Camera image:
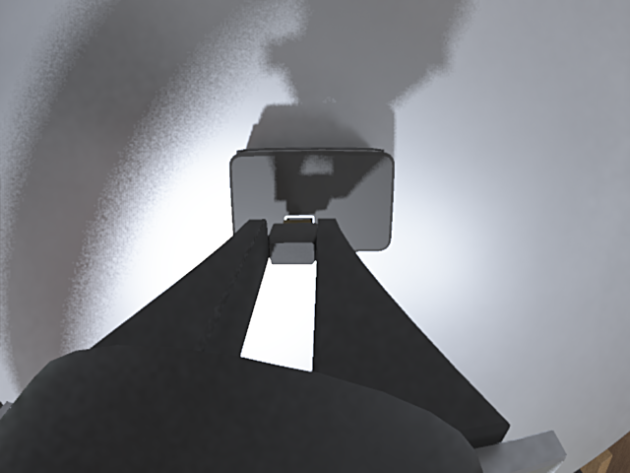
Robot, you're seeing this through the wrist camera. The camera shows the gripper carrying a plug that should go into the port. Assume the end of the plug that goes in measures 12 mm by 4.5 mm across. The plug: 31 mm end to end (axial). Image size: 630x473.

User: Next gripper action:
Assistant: Tilt the plug's rear end 4° right and 5° up in the image, pivoting on its leading end. Shift the plug 0.9 mm right and 1.5 mm down in the image. Then slide it straight in.
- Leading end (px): [297, 224]
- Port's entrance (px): [299, 222]
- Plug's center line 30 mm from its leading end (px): [292, 252]
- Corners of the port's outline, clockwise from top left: [286, 217], [312, 217], [313, 227], [286, 227]
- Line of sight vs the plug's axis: 20°
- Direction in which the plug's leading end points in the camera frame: [0.02, -0.37, 0.93]

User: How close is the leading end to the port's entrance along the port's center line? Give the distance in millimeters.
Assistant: Hard to tell when looking along the axis: about 0 to 14 mm. A side view would help.
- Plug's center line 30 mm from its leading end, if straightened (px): [297, 245]
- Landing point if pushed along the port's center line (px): [297, 219]
